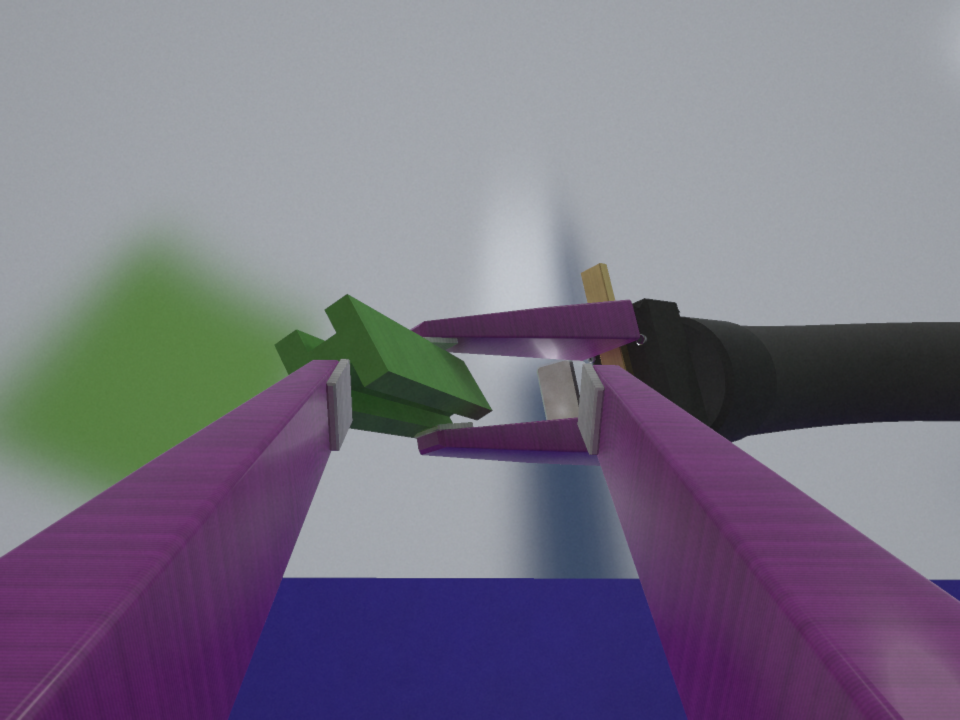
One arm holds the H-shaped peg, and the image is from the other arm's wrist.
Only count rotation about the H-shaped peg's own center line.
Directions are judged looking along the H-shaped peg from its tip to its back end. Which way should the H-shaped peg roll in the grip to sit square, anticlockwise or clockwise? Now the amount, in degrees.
20° clockwise

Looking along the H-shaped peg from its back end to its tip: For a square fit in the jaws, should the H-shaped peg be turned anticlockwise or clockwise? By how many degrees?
20° anticlockwise
